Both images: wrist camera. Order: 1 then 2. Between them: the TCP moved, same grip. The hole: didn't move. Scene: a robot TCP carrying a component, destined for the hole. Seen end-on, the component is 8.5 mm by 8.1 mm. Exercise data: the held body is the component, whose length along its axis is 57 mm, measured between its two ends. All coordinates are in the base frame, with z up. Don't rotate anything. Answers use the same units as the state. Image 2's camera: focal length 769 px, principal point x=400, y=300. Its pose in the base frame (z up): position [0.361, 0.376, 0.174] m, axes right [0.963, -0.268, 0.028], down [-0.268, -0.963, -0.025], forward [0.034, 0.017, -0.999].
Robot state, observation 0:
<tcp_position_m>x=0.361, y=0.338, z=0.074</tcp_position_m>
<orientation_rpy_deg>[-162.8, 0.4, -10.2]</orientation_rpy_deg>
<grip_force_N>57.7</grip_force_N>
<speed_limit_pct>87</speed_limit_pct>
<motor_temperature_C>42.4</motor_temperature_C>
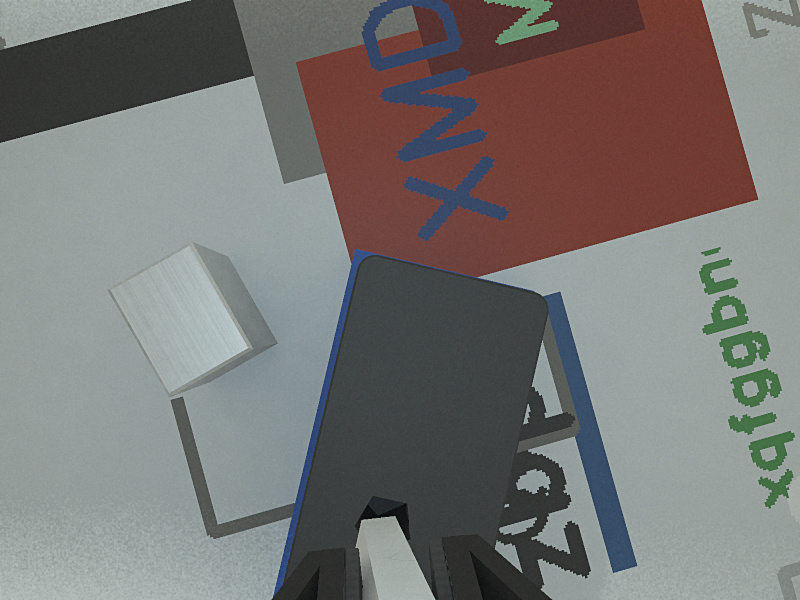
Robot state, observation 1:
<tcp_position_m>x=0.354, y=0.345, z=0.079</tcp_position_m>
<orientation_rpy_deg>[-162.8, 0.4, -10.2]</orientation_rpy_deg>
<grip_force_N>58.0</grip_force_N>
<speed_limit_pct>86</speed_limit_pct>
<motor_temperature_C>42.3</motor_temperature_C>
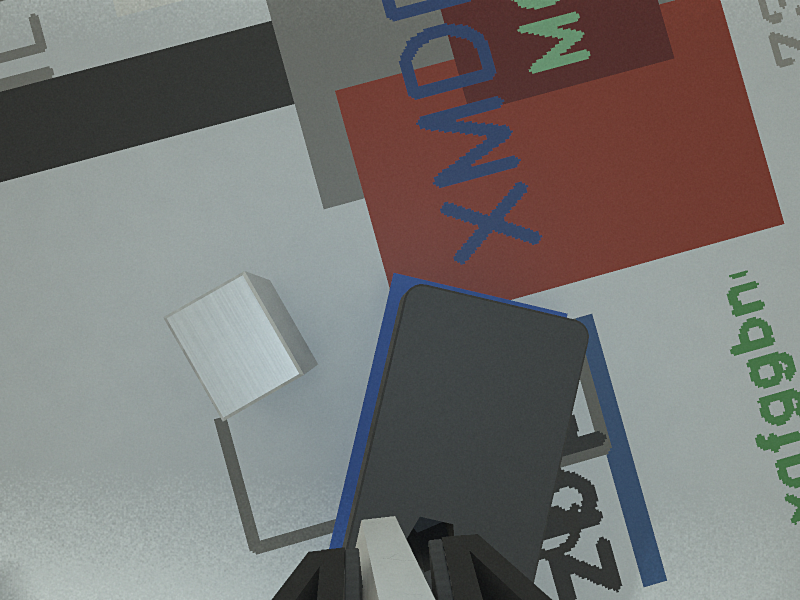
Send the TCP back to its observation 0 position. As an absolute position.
x=0.361, y=0.338, z=0.074
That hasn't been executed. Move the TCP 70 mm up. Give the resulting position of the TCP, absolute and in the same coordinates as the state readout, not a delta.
x=0.354, y=0.345, z=0.149
